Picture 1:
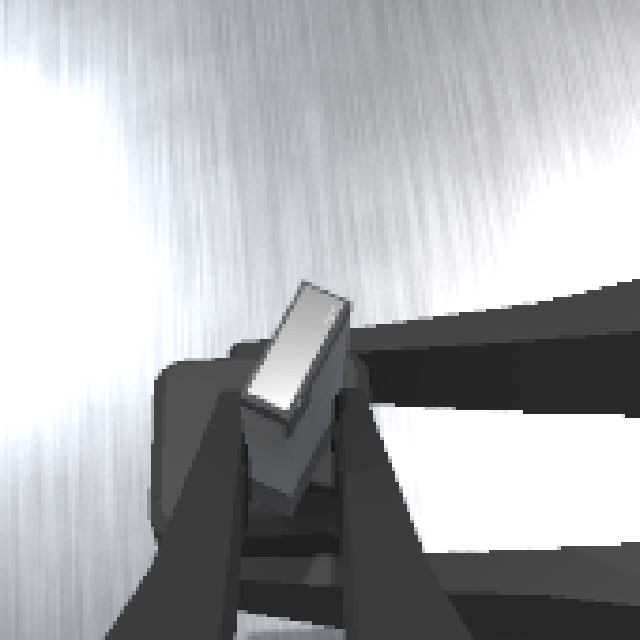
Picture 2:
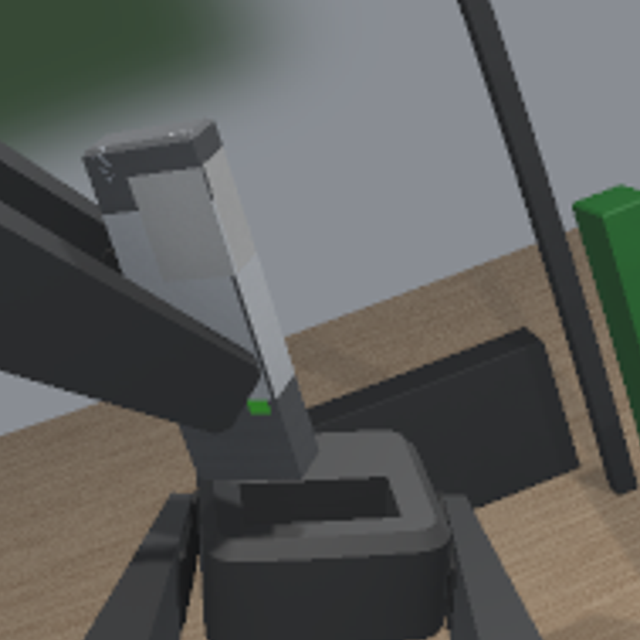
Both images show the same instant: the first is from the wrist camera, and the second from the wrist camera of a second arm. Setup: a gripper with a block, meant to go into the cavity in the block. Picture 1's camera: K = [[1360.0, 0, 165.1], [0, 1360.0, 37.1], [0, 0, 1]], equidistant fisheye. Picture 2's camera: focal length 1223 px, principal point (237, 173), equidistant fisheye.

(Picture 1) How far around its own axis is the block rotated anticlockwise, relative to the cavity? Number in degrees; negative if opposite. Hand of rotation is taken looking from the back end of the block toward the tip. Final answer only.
-29

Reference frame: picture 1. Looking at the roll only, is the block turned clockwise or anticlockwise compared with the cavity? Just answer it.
Clockwise

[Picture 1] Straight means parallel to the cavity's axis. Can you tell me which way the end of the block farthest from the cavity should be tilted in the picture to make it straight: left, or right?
Left

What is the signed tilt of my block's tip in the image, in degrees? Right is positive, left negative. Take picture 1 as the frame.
-2°

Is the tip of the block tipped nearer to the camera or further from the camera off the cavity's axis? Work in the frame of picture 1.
Further

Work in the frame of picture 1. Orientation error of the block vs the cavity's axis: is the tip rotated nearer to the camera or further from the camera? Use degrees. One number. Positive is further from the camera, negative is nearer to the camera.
16

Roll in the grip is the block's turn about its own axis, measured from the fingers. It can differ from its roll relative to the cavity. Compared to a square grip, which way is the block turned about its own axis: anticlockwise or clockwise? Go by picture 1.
Clockwise

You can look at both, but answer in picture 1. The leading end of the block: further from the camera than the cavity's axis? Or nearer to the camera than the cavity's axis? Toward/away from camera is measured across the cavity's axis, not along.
Nearer

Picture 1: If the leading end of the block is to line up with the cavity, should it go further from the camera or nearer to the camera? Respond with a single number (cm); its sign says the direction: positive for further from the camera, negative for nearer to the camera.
0.94
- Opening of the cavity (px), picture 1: (297, 435)
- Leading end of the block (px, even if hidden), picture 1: (296, 461)
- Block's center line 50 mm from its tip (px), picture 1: (296, 364)
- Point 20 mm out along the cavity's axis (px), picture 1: (291, 370)
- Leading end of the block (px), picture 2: (259, 469)
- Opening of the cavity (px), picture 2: (318, 500)
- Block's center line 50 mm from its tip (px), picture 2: (161, 179)
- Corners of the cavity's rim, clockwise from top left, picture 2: (238, 483), (387, 476), (401, 517), (244, 525)
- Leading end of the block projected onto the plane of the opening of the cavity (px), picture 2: (260, 502)
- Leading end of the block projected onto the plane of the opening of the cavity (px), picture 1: (298, 479)

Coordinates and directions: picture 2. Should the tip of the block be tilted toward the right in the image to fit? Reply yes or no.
no

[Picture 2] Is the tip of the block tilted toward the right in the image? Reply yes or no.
yes
